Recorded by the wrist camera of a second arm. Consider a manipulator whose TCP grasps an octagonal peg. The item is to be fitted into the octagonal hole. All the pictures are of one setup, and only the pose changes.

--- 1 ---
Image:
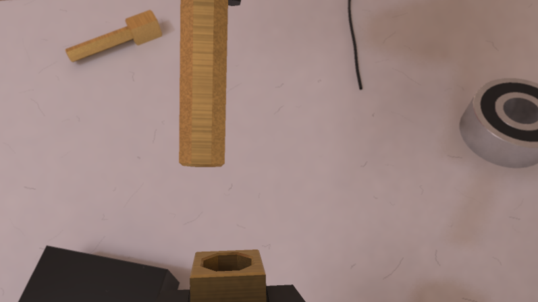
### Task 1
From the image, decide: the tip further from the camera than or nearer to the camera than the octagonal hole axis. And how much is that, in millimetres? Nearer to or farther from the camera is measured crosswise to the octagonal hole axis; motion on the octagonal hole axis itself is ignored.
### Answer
nearer, 0.1 mm
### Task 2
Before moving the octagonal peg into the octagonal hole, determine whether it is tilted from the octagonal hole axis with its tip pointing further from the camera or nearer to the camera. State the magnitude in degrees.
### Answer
nearer, 2°

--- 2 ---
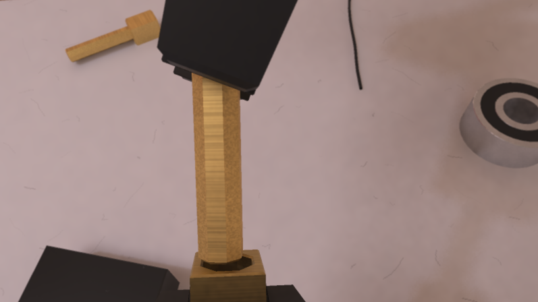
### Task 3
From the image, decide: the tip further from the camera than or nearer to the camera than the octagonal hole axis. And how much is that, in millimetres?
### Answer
further, 0.7 mm
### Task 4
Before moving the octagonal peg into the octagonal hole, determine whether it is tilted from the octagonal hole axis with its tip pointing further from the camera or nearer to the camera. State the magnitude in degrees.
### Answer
0°

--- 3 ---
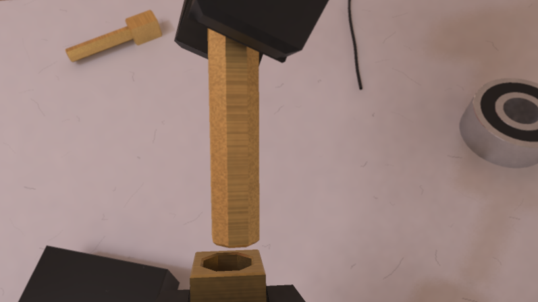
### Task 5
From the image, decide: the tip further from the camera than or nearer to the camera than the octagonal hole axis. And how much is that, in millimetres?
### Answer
nearer, 4.9 mm
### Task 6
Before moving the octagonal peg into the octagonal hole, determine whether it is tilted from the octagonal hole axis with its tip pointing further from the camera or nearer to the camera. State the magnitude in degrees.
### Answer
0°

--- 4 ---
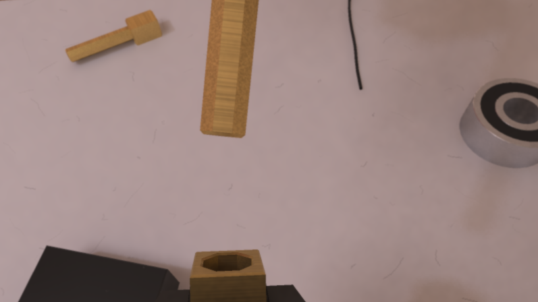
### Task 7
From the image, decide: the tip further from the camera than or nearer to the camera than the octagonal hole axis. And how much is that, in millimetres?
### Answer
0.0 mm
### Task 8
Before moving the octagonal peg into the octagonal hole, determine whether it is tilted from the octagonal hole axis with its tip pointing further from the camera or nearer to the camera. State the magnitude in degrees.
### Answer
nearer, 3°

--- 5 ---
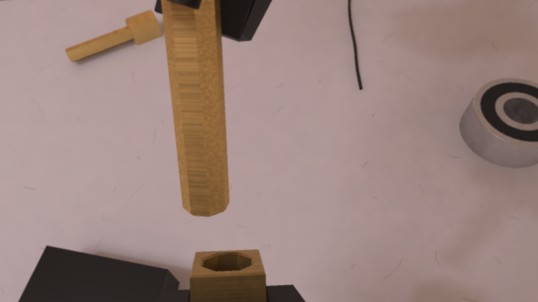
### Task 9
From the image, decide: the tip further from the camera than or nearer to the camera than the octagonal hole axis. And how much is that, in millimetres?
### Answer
further, 0.5 mm
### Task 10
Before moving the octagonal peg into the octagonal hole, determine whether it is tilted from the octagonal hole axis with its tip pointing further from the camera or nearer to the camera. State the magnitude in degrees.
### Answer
further, 16°

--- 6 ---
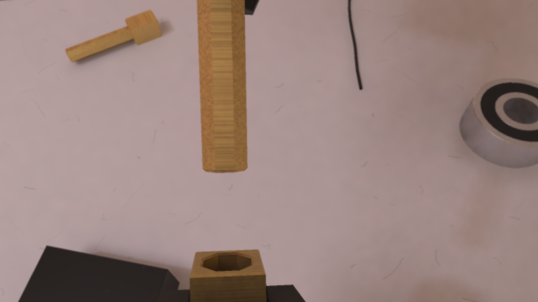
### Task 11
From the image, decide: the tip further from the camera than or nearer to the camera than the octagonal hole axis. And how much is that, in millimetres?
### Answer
0.0 mm
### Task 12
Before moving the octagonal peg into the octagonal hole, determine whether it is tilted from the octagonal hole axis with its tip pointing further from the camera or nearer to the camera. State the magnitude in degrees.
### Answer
0°

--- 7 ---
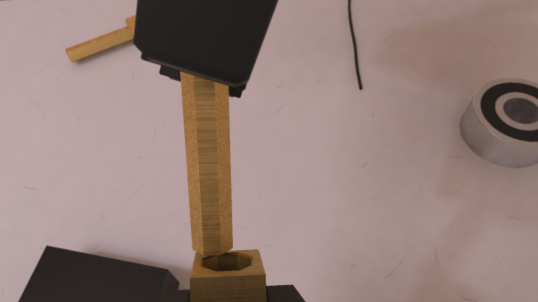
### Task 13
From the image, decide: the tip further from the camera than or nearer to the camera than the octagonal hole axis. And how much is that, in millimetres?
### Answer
further, 6.4 mm
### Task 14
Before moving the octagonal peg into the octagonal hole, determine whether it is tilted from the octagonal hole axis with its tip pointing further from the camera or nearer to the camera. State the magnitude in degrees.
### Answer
further, 12°

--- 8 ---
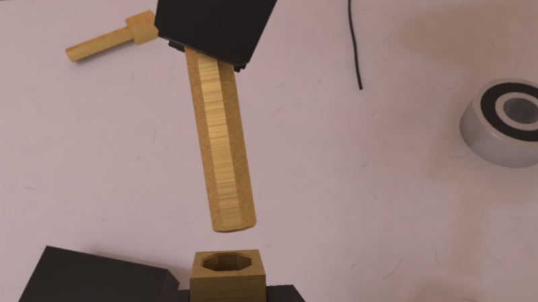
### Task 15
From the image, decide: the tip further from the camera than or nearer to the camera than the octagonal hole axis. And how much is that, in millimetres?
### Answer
further, 0.1 mm
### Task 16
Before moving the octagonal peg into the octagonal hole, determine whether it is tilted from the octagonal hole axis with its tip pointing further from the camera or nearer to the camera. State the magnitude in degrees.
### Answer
nearer, 5°
